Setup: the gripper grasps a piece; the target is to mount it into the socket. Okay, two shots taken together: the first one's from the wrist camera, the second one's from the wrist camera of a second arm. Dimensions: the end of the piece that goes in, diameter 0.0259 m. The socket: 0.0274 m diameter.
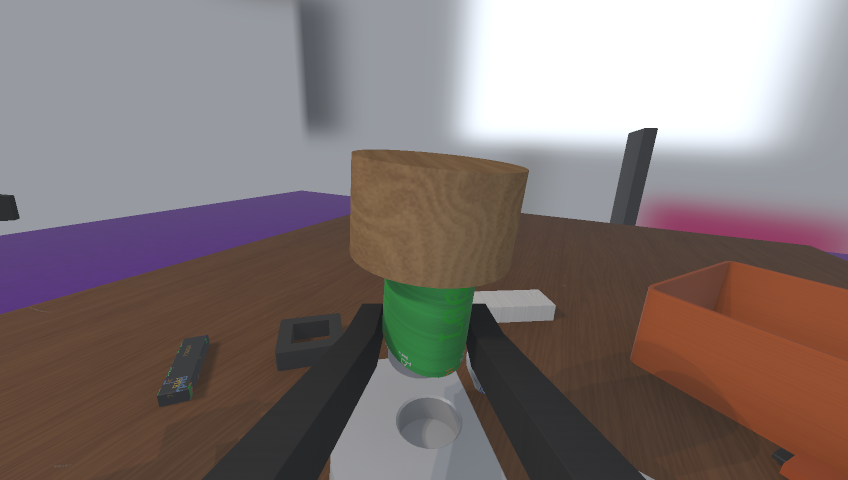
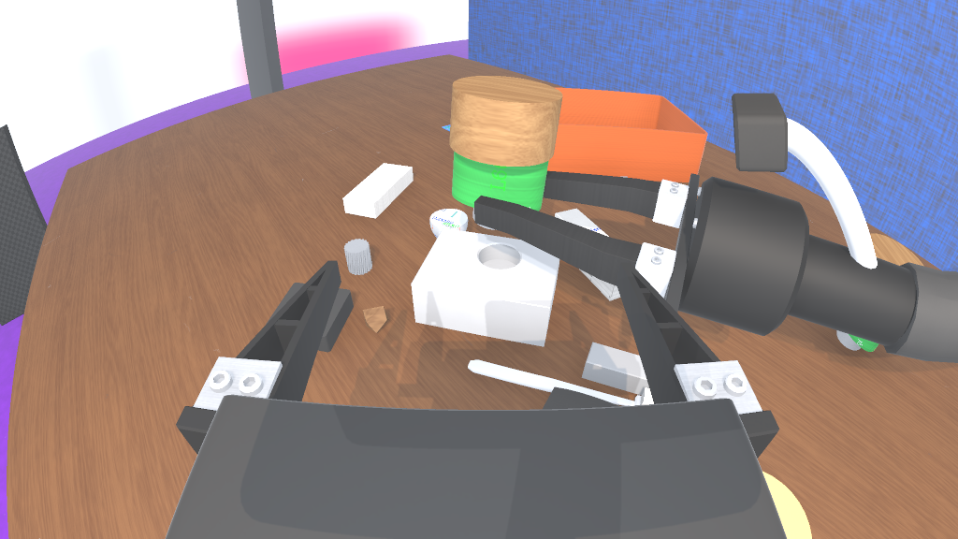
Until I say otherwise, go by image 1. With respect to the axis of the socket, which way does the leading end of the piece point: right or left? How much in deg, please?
3° left
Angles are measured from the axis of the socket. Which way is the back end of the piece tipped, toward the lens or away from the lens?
Toward the lens
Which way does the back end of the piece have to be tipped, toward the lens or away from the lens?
Away from the lens
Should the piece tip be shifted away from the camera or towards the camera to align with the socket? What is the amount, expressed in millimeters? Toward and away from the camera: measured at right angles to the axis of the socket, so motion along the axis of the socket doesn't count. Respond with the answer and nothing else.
2 mm towards
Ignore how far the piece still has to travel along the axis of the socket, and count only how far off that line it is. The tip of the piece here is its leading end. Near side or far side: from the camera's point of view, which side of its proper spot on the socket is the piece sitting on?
Far side
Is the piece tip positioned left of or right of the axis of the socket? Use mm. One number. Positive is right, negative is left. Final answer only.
-6
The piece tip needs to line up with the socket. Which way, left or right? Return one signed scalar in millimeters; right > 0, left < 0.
6
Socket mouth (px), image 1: [429, 419]
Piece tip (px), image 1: [418, 357]
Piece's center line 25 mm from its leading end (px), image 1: [424, 305]
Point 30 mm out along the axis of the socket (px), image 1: [432, 361]
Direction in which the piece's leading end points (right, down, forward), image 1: [-0.09, 0.94, 0.33]
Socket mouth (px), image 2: [499, 255]
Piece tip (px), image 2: [494, 219]
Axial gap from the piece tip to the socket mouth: 30 mm
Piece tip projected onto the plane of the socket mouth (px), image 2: [492, 258]
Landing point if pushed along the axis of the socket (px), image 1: [416, 414]
